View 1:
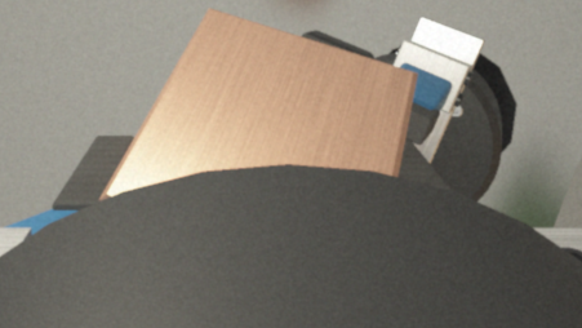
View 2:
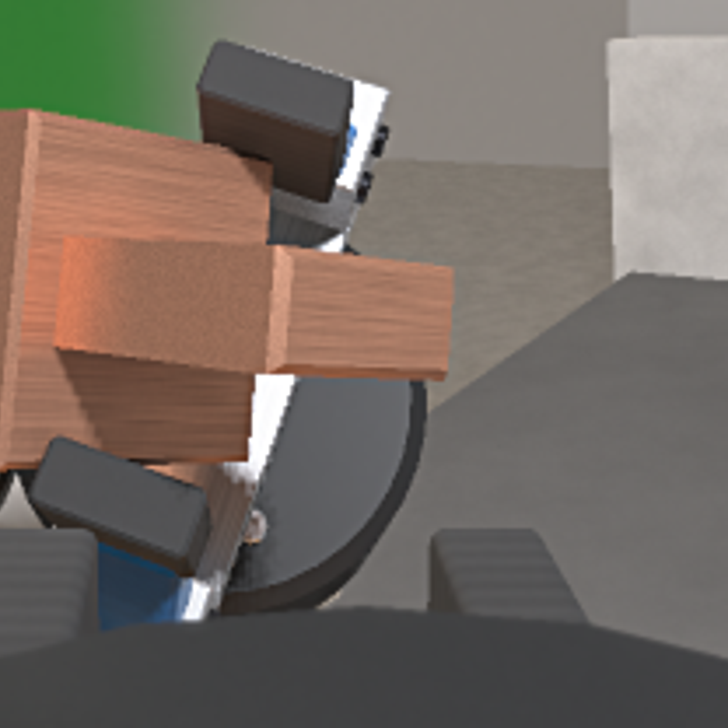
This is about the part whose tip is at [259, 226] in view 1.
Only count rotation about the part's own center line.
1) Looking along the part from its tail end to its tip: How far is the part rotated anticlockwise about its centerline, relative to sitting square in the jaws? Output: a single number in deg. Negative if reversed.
-22
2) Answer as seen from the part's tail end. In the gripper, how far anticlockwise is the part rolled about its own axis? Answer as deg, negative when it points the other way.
-22
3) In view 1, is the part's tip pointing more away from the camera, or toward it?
Away
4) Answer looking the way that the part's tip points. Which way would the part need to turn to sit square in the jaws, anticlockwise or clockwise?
Anticlockwise
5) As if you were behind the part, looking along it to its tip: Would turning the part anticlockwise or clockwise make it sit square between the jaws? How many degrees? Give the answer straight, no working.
Anticlockwise, 22°
